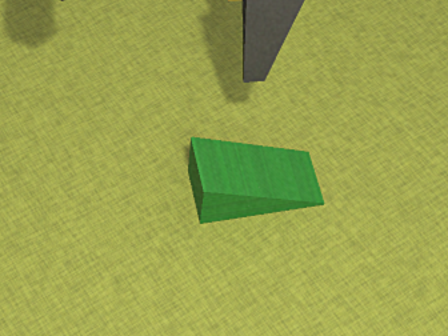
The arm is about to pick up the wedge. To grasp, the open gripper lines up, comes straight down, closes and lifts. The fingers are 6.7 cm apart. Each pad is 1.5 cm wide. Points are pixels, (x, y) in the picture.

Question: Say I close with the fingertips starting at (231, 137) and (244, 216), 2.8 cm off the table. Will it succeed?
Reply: Yes.
